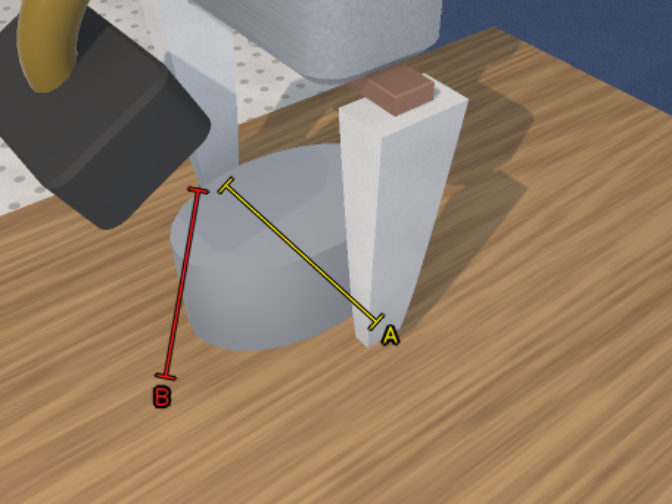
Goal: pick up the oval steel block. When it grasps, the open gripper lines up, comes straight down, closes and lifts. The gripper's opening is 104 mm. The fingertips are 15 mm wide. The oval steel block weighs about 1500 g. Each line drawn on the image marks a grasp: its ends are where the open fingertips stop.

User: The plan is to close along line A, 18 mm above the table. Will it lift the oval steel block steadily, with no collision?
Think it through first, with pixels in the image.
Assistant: Open fingertips: (225, 185) and (376, 321)
Way in: clear.
The fingers overlap it by 24 mm from their tips.
Width at the pads: 62 mm
Once gripped, the pads press on it head-on.
Weight: about 1500 g
Center of mass: (292, 242), 1 mm horizontally from the middle of where it's gripped
The pads can hold that.
Answer: Yes
